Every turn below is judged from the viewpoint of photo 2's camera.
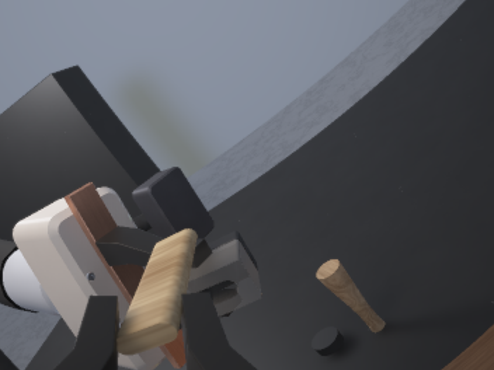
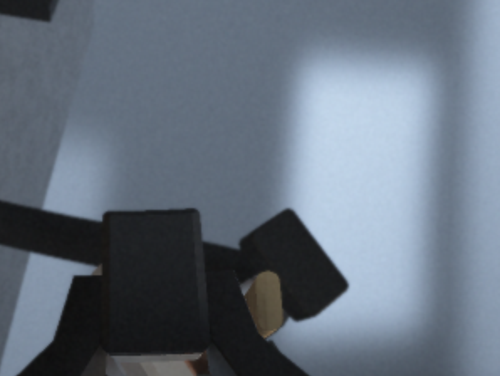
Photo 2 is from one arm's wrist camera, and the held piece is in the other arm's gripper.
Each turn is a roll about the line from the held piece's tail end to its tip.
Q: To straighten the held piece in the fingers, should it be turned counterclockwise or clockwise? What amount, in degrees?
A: counterclockwise, 30.0°
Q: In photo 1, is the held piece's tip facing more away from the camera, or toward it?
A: away
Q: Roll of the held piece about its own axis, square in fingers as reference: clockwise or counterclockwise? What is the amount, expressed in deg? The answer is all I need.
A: clockwise, 30.0°
